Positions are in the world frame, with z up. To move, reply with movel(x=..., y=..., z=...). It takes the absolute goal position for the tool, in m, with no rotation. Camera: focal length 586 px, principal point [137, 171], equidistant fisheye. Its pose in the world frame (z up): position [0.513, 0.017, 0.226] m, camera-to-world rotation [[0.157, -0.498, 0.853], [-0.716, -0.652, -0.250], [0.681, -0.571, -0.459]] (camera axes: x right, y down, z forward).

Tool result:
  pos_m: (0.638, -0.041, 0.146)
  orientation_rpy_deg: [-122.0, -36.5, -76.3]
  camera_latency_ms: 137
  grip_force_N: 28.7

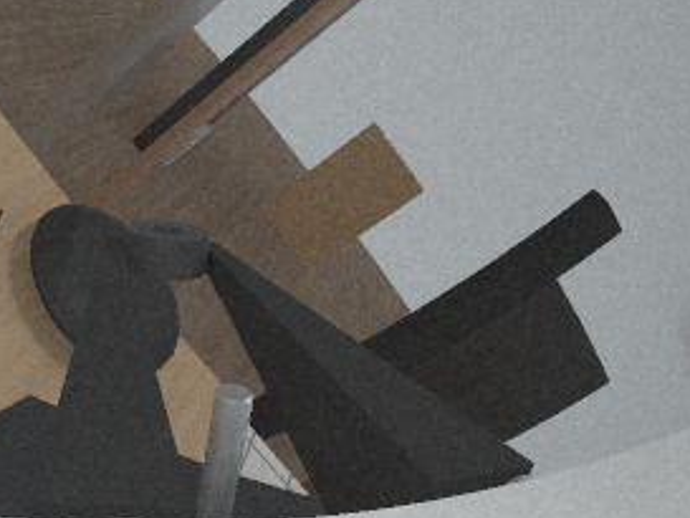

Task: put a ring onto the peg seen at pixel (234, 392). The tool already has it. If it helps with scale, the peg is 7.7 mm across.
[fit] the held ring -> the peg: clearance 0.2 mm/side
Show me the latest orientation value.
[-122.0, -36.5, -76.3]

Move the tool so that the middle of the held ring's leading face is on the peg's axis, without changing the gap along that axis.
movel(x=0.601, y=-0.044, z=0.170)
